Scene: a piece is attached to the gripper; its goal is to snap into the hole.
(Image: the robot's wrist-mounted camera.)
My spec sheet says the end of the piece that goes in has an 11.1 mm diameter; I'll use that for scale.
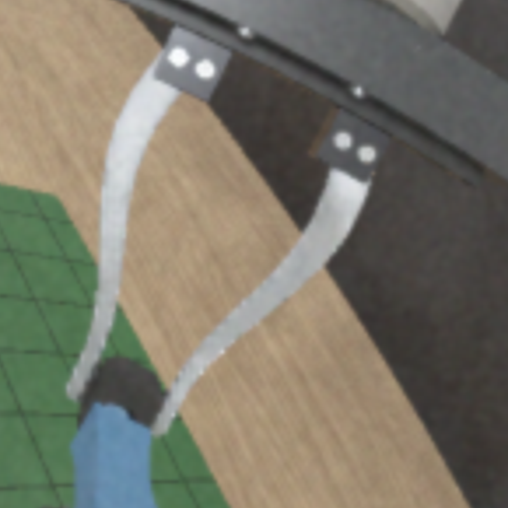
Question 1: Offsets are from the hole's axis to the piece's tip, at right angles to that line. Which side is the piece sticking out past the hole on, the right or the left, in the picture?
left
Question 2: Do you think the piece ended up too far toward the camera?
Yes
